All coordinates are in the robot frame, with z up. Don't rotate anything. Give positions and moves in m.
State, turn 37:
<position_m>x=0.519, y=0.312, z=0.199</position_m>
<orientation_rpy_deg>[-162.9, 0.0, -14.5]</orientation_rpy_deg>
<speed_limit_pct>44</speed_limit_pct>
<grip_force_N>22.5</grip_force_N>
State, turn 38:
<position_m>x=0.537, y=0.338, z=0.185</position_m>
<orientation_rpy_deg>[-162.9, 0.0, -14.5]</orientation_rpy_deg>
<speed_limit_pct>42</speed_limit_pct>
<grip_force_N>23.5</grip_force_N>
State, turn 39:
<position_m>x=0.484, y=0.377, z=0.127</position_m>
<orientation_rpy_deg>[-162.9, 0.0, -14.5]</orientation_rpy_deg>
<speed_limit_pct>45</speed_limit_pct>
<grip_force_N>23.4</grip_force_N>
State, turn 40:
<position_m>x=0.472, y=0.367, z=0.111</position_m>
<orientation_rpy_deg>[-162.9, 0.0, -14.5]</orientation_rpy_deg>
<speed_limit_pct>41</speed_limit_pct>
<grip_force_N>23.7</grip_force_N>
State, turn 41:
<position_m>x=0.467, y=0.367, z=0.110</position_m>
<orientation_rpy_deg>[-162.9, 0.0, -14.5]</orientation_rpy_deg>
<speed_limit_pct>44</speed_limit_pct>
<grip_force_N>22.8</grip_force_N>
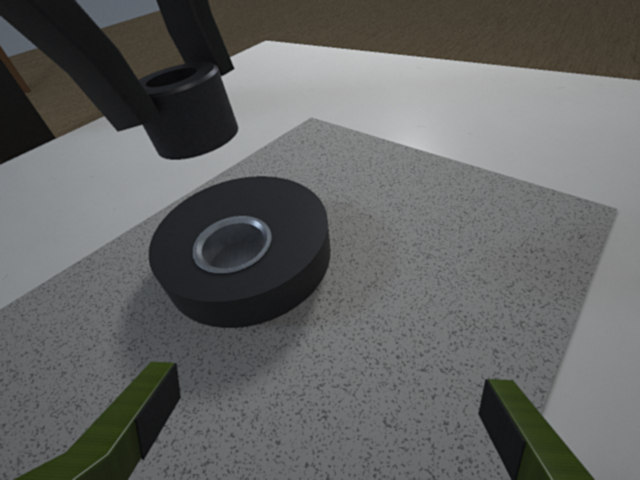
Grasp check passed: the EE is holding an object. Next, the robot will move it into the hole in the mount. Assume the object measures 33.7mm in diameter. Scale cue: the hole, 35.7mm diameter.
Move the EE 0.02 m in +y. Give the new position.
x=0.467, y=0.387, z=0.110

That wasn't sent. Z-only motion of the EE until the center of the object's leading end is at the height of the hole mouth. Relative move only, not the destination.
x=0.000, y=0.000, z=-0.067
